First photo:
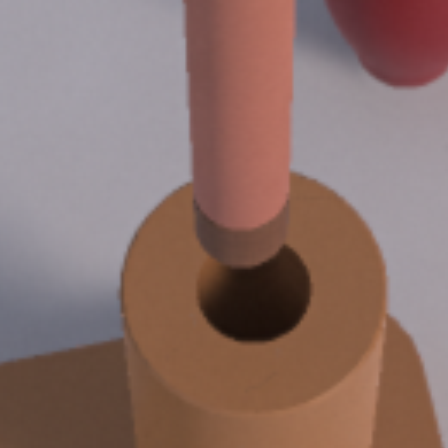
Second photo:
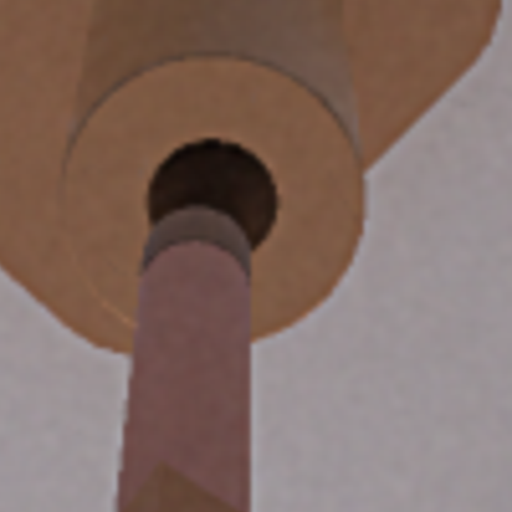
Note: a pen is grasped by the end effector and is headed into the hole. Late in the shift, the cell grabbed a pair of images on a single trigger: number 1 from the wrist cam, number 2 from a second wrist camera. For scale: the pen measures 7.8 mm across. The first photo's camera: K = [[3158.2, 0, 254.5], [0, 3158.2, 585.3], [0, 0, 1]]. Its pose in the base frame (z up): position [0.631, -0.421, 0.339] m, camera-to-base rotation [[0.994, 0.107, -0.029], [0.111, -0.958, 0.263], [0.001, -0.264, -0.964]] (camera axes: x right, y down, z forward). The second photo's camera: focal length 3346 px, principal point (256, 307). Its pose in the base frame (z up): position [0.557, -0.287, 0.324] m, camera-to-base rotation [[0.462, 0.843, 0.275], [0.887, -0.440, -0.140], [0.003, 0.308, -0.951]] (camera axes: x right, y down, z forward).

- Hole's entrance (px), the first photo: (253, 289)
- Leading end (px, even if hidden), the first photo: (241, 227)
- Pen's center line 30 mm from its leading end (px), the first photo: (240, 78)
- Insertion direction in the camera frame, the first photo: [0.00, 0.26, 0.96]
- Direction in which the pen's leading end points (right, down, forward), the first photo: [0.00, 0.26, 0.97]
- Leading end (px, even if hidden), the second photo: (196, 255)
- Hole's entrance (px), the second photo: (212, 202)
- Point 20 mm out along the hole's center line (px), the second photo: (209, 281)
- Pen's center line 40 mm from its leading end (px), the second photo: (185, 448)
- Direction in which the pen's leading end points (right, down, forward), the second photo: [0.00, -0.31, 0.95]
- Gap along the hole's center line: 15.7 mm
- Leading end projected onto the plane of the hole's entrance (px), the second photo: (199, 195)
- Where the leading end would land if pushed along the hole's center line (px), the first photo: (242, 294)

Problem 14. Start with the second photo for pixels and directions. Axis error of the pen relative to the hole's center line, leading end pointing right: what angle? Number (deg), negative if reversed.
0

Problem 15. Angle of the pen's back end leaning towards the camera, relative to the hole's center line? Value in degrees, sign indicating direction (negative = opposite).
0
